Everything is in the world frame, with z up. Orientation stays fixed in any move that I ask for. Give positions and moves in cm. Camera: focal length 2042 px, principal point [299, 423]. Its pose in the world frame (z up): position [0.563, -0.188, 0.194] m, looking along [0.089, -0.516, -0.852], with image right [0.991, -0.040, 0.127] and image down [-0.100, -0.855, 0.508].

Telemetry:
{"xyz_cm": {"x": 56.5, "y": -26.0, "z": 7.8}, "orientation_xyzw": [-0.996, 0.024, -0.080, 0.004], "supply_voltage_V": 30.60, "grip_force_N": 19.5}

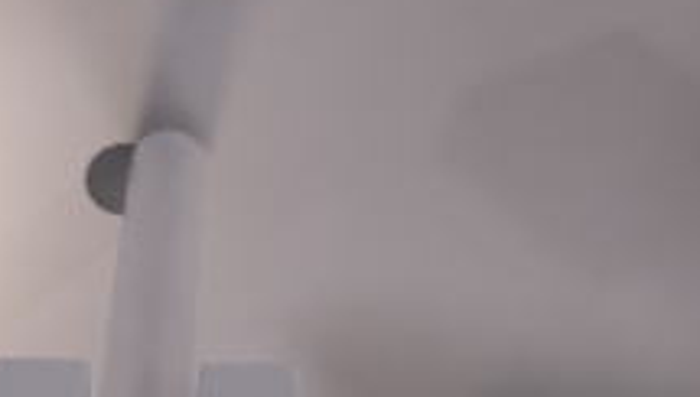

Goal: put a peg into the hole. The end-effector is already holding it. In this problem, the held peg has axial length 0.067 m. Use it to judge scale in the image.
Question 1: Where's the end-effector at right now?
{"x": 56.5, "y": -26.0, "z": 7.8}
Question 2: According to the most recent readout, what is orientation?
[-0.996, 0.024, -0.080, 0.004]
